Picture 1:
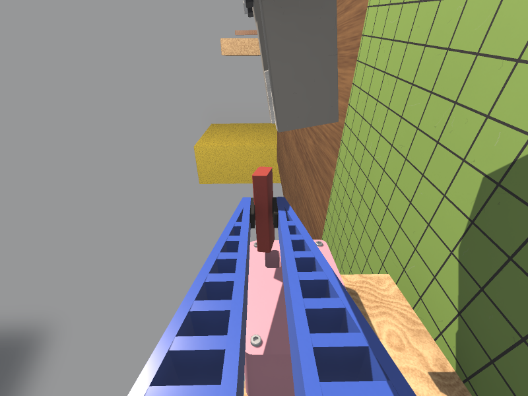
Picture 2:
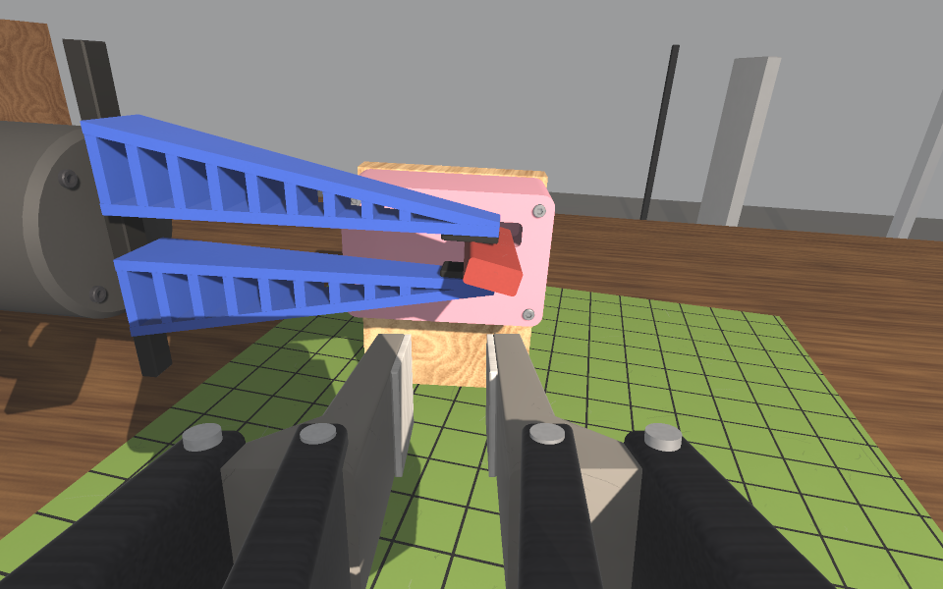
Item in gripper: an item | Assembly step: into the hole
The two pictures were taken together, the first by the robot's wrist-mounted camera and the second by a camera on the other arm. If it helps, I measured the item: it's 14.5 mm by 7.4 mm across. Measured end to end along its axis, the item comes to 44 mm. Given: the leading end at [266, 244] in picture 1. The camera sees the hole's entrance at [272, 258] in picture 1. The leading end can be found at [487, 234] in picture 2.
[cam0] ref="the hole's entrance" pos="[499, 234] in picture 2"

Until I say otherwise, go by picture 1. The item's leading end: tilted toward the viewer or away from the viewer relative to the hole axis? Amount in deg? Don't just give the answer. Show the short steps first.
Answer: If it were straight, the item would be seen about 54° from end-on
It's seen about 55° from end-on
Its rear end leans 55 - 54 = 1° away from the viewer, so its leading end points toward the viewer
So: toward, 1°
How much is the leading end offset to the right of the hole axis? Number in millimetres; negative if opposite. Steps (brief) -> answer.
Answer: Leading end at [266, 244], hole at [272, 258]
Gap along the axis ≈ 13.9 mm
Pushed straight in, it lands at [266, 263]
Its miss has a component of 6.2 px to the left
Scale that way ≈ 1.66 px/mm
Offset = 6.2 / 1.66 = 3.7 mm
So: -3.7
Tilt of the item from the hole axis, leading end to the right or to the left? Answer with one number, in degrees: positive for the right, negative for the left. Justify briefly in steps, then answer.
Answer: Leading end at [266, 244]
30 mm back along its center line: [263, 196]
If it were straight, that would be at [266, 196]
The difference has a component of 2.3 px to the left
At about 1.93 px/mm, that's 2.3 / 1.93 = 1.2 mm
Its rear end leans asin(1.2 / 30) = 2° that way, so its leading end points to the right
So: 2
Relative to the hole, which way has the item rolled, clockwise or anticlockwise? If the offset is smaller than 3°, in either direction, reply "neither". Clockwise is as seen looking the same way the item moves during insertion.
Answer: clockwise
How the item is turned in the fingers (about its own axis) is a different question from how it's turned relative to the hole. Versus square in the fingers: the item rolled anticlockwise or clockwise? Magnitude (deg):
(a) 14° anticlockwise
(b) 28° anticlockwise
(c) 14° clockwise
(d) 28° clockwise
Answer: c
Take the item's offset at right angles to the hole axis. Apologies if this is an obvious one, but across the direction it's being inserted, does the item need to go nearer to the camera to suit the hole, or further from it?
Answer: further
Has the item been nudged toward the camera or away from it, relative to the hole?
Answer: Toward it
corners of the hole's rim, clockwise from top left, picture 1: [264, 250], [279, 250], [281, 267], [265, 268]
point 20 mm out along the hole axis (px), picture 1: [272, 230]
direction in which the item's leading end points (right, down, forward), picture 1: [0.05, 0.91, 0.41]
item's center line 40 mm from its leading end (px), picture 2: [492, 272]
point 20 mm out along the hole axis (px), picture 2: [501, 252]
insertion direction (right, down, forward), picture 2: [0.02, -0.40, 0.92]
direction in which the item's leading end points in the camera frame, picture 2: [0.00, -0.36, 0.93]
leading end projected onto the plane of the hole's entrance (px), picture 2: [487, 223]
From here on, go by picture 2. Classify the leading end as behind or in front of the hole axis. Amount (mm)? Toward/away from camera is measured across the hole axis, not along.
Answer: in front, 4.5 mm
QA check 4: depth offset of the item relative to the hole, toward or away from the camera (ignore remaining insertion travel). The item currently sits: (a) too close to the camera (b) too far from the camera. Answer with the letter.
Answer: a
